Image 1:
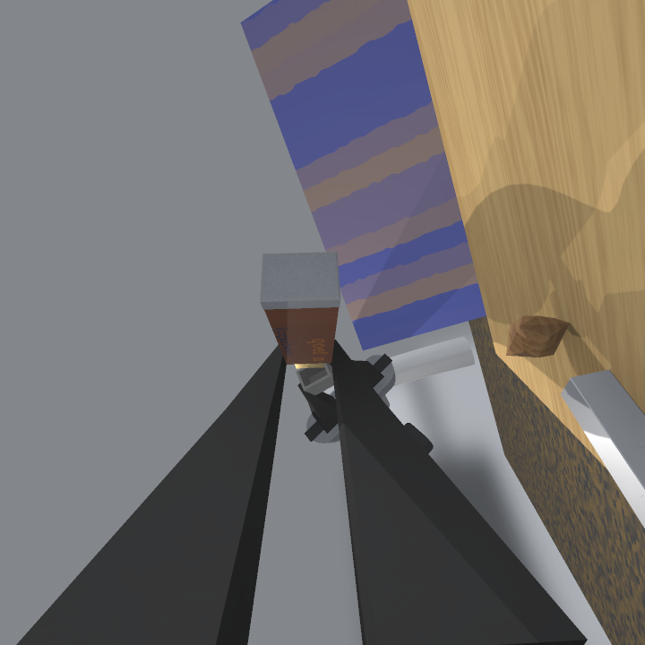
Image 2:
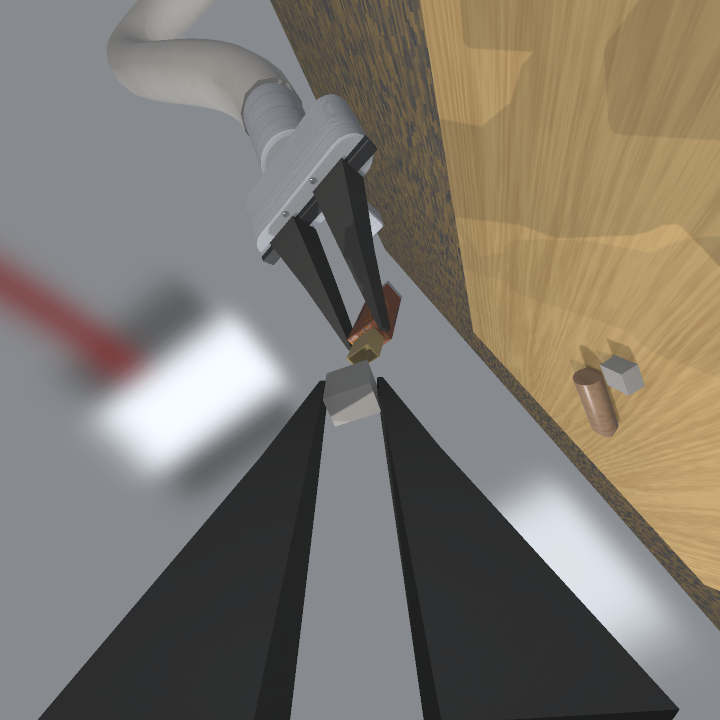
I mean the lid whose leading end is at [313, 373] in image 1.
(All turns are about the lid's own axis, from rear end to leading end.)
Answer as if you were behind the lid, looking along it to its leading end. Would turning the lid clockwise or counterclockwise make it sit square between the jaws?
clockwise
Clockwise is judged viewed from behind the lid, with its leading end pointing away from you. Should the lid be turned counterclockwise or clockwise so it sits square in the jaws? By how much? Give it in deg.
clockwise, 16.6°
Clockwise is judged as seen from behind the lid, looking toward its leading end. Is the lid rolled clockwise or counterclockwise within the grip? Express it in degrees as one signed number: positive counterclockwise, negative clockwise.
16.6
